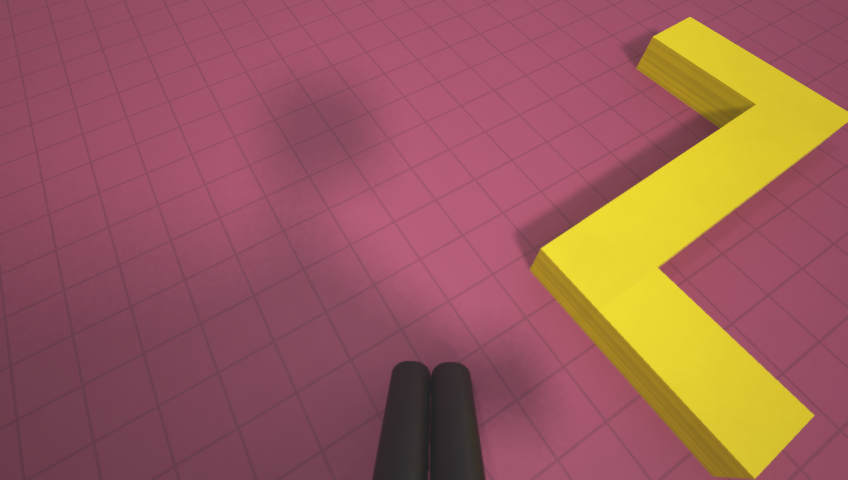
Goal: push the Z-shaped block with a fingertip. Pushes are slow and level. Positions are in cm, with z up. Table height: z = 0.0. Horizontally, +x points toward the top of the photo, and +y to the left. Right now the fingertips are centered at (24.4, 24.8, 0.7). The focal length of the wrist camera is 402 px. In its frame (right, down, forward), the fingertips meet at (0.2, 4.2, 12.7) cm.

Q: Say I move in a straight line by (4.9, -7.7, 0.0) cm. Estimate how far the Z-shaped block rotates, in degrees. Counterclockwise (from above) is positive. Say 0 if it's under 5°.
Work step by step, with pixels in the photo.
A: The push goes from (430, 372) to (636, 235).
In the photo, it goes mostly right.
The center of mass is at (698, 190).
The push's line passes through the center of mass.
Pushing right, through the center of mass, slides it with almost no turn.
Answer: 0
